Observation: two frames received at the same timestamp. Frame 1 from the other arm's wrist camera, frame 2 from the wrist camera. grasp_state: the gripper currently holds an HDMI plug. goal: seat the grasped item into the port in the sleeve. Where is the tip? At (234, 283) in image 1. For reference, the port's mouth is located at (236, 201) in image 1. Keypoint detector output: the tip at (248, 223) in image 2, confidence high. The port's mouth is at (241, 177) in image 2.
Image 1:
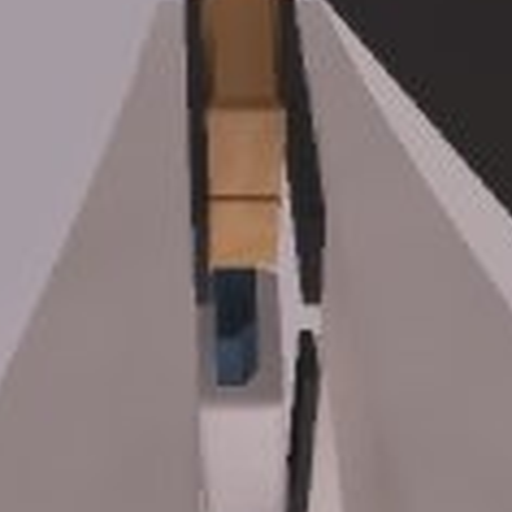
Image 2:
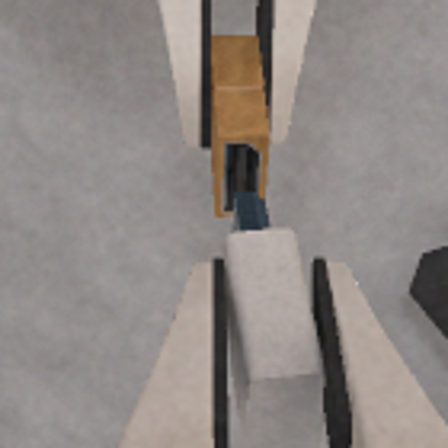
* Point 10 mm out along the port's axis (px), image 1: (233, 261)
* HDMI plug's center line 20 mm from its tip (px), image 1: (241, 391)
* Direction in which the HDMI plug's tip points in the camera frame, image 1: [-0.08, -0.75, -0.66]
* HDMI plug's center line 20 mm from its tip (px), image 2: (269, 334)
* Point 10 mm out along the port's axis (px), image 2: (246, 227)
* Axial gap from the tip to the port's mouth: 11.2 mm
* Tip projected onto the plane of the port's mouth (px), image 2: (242, 168)
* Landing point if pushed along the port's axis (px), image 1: (237, 216)

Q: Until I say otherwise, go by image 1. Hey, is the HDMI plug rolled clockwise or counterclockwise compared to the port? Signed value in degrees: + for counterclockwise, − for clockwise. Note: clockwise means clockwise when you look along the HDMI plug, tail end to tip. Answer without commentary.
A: 1

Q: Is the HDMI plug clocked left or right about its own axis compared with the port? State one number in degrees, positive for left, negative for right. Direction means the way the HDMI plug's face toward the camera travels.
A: 1

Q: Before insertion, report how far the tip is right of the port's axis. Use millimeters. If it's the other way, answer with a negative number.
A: 0.2

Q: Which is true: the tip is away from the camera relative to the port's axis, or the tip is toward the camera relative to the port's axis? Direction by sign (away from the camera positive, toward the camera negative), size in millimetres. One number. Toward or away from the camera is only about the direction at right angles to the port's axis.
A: -2.1

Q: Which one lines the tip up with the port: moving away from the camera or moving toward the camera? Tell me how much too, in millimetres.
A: 2.1 mm away

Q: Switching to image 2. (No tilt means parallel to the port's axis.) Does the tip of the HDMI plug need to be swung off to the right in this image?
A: Yes.

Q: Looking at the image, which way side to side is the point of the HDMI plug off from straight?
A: Left
